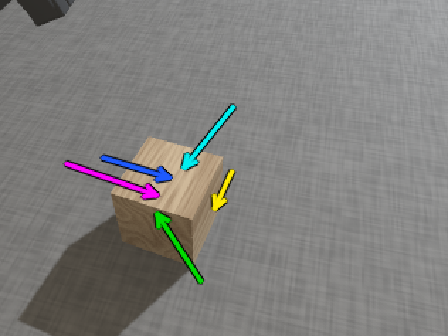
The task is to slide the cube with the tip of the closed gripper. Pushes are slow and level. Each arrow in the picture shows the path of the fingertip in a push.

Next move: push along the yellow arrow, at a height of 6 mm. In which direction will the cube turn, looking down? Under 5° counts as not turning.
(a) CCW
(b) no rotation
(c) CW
c
